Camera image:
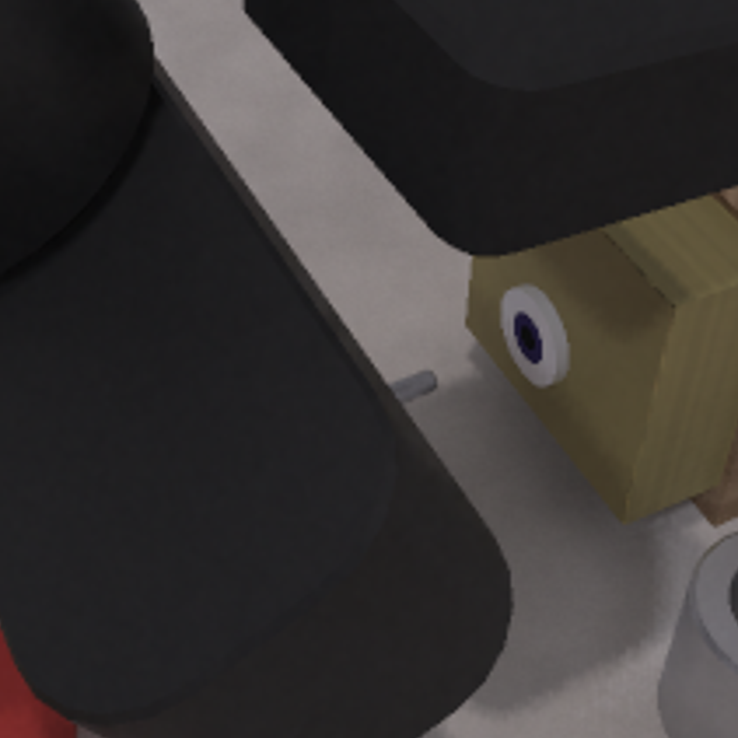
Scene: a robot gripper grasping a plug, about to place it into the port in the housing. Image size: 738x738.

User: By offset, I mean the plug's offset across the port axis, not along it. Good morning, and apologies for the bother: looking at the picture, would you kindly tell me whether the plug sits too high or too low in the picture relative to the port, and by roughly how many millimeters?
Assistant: Too low, by 1.1 mm
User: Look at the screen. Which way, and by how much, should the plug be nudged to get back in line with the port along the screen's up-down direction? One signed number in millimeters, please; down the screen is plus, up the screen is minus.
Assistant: -1.1 mm
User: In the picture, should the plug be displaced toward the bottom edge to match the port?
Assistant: No
